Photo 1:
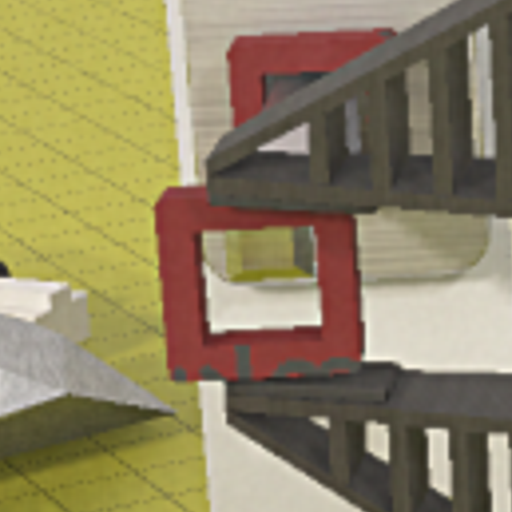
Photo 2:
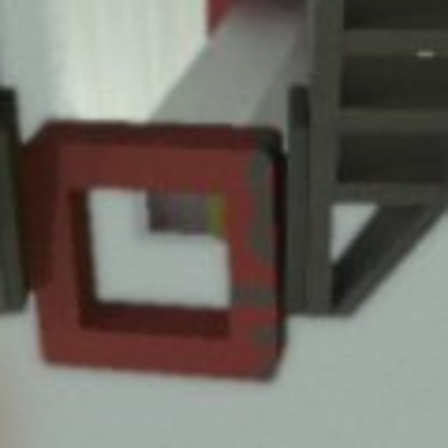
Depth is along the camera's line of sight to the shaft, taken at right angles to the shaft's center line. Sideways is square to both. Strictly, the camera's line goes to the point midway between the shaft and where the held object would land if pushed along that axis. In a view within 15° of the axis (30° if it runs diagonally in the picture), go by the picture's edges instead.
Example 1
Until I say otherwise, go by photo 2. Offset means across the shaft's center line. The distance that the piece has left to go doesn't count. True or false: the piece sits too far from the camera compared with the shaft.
False
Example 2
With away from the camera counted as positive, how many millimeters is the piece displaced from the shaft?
-0.9 mm
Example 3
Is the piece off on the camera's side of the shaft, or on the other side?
the camera's side
